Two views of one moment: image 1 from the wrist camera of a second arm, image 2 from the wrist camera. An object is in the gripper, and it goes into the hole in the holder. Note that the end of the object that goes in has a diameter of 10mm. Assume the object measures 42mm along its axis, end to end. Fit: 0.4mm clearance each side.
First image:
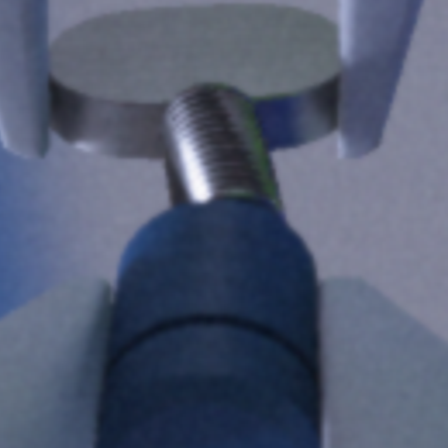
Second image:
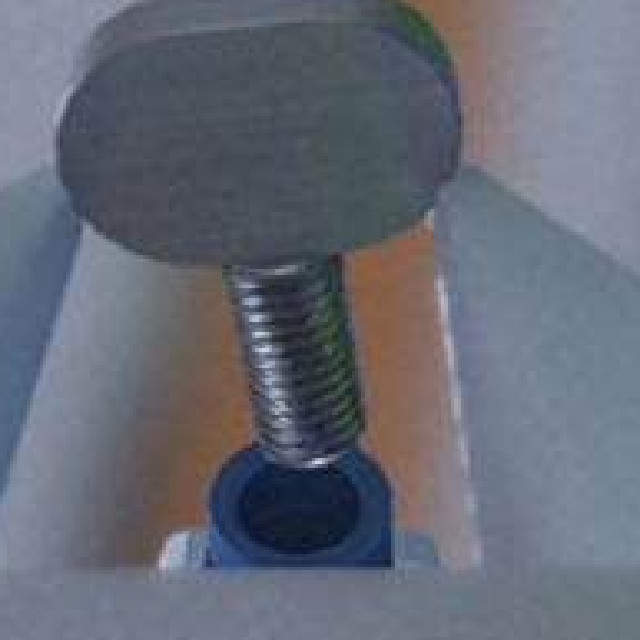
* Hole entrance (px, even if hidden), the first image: [217, 281]
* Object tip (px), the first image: [233, 241]
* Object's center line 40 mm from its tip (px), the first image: [192, 39]
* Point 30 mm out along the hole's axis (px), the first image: [227, 100]
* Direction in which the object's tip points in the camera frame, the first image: [0.13, 0.44, -0.89]
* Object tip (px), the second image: [312, 429]
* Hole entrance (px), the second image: [299, 497]
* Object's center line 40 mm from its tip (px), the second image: [242, 29]
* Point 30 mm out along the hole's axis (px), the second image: [297, 224]
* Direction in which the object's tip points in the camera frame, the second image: [0.12, 0.89, 0.44]
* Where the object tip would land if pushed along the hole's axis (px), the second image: [312, 489]
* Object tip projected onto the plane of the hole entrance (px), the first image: [231, 290]
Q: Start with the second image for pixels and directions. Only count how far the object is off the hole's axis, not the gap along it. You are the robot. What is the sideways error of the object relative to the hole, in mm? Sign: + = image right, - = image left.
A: +1.2 mm
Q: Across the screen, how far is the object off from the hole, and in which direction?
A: 1.2 mm to the right
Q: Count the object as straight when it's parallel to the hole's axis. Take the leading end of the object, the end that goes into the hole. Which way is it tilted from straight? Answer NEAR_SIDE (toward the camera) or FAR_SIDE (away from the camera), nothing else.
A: NEAR_SIDE
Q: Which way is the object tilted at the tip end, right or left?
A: Right
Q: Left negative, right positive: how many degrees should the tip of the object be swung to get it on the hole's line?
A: -8°
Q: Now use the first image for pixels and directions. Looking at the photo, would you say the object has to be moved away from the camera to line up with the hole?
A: No
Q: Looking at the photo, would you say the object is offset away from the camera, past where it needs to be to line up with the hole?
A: Yes
